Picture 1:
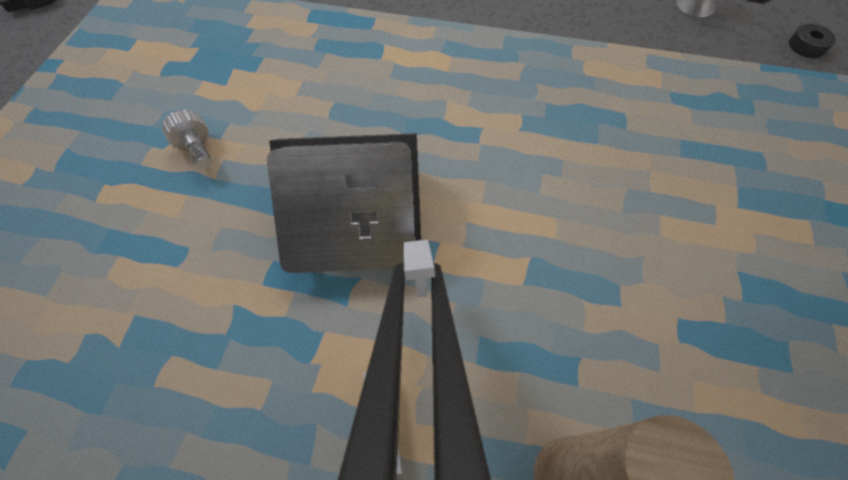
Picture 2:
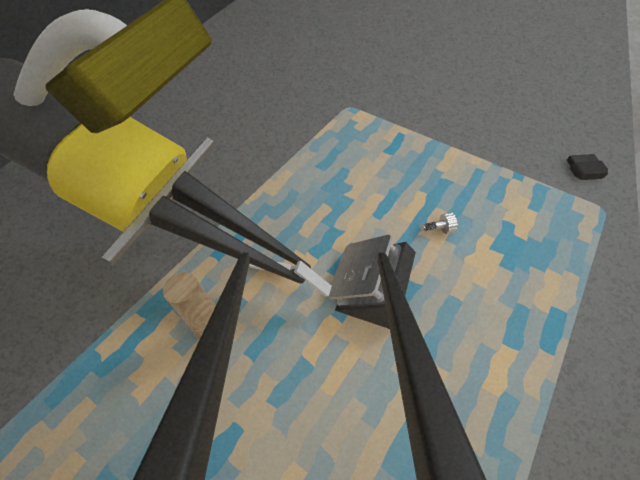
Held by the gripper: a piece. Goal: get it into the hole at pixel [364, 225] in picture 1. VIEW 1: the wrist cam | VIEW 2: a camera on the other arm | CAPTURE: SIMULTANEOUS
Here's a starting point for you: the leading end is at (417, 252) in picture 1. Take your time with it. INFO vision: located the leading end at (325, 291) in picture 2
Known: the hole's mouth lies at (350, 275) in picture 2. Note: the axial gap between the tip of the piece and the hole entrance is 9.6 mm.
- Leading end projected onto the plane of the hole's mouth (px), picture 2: (333, 298)

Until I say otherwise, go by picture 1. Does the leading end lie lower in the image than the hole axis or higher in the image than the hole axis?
Lower

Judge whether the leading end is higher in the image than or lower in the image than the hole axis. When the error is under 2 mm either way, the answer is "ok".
Lower
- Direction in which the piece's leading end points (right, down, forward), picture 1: [-0.05, -0.24, 0.97]

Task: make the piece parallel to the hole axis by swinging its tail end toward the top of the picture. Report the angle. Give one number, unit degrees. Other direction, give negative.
-2
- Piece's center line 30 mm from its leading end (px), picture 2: (299, 270)

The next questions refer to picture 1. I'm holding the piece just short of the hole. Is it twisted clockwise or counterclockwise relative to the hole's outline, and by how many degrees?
Counterclockwise, 4 degrees.

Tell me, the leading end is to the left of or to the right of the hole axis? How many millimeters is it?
Right, 20.7 mm

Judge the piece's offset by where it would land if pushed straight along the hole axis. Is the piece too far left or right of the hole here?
right

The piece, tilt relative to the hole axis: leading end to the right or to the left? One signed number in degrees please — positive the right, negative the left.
-1

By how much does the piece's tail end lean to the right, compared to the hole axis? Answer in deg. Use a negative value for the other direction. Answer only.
1
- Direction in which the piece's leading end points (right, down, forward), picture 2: [0.66, 0.59, 0.48]
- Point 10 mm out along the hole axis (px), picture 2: (342, 268)
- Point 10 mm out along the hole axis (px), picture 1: (361, 231)
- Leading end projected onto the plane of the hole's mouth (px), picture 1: (416, 245)
